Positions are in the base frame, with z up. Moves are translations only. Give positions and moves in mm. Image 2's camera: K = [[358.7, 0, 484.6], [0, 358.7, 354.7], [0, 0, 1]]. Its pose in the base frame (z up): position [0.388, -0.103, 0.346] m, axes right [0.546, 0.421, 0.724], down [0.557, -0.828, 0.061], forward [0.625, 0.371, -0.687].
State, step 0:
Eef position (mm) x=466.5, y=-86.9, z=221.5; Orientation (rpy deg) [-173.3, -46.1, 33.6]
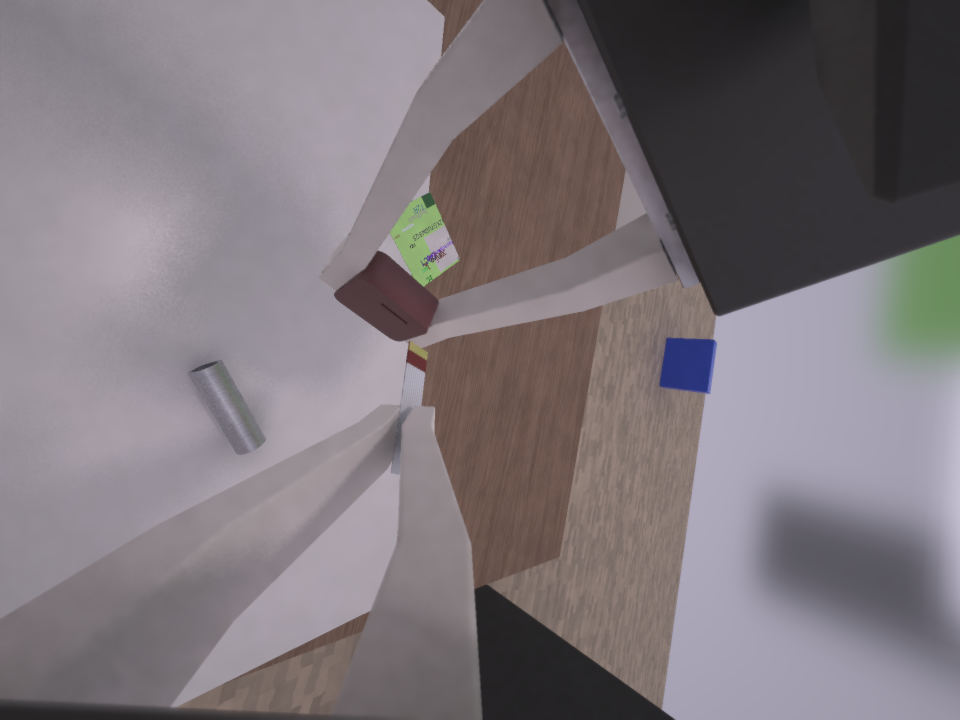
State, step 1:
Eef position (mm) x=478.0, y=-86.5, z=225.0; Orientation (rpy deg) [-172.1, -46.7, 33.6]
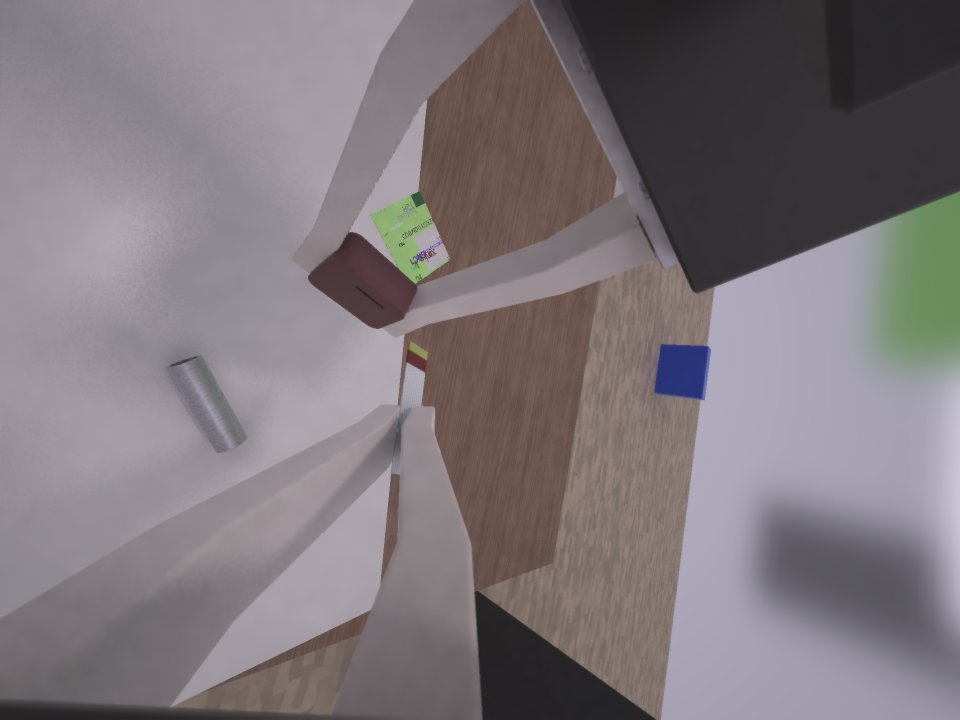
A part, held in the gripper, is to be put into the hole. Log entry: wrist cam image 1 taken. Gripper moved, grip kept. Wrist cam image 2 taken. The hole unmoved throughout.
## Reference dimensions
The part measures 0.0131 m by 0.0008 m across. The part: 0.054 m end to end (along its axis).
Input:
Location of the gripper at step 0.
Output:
x=466.5, y=-86.9, z=221.5
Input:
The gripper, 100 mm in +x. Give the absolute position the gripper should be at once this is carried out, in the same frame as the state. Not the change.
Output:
x=578.0, y=-86.5, z=225.0
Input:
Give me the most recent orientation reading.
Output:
[-172.1, -46.7, 33.6]
